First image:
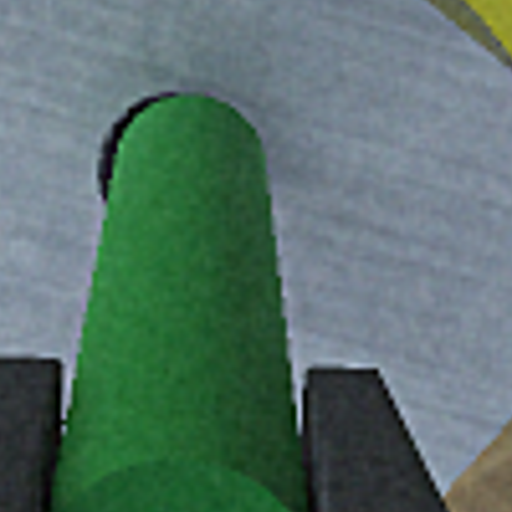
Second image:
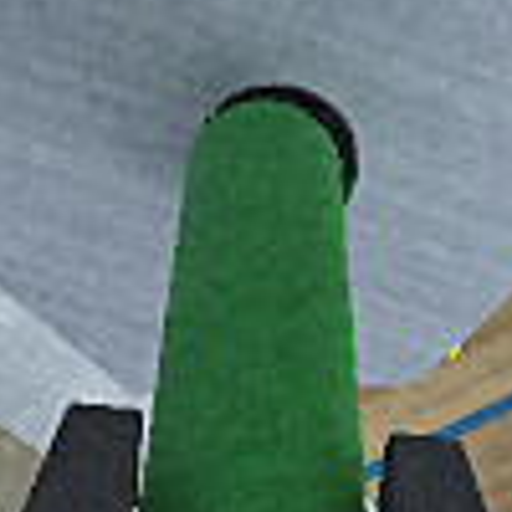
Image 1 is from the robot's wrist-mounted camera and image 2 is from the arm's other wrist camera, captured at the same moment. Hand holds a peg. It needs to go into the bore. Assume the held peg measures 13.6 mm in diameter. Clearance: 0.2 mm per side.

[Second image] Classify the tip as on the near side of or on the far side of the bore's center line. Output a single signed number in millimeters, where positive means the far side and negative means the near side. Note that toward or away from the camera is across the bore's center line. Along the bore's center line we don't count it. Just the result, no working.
1

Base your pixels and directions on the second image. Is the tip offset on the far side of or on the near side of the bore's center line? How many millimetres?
1 mm to the far side

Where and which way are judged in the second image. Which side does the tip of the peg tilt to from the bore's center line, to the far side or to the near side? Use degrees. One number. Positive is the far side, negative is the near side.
-1
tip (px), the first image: (190, 168)
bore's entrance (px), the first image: (179, 171)
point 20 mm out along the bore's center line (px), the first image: (175, 235)
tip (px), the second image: (263, 173)
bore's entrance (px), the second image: (275, 162)
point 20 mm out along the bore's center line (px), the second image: (275, 243)
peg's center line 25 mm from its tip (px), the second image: (260, 283)
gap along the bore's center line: 1 mm
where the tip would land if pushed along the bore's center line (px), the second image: (263, 168)
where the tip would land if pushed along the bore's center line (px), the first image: (190, 164)
